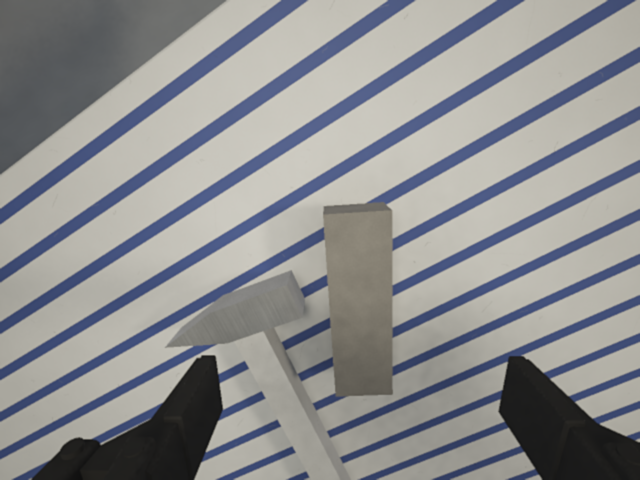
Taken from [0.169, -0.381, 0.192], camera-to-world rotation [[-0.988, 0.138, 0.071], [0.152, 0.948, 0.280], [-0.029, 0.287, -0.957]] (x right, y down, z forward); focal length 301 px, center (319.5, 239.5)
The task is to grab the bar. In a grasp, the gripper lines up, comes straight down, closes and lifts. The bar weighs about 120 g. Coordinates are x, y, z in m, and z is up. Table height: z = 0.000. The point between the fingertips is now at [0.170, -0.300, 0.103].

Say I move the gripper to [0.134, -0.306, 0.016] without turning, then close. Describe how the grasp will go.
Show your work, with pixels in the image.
Open fingertips: [321, 265] and [484, 264]
Their height above the table: 0.016 m
Way in: clear.
The fingers overlap it by 0.011 m from their tips.
Width at the pads: 0.042 m
Once gripped, the pads press on it about 5° from head-on.
Weight: about 120 g
Center of mass: [358, 302], 0.027 m horizontally from the middle of where it's gripped
The pads can hold that.
Answer: It's held firmly, and lifts cleanly.

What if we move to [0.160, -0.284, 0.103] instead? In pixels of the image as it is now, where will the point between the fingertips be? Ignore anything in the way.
[391, 416]

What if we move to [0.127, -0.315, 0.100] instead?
[478, 326]

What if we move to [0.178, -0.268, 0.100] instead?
[349, 446]
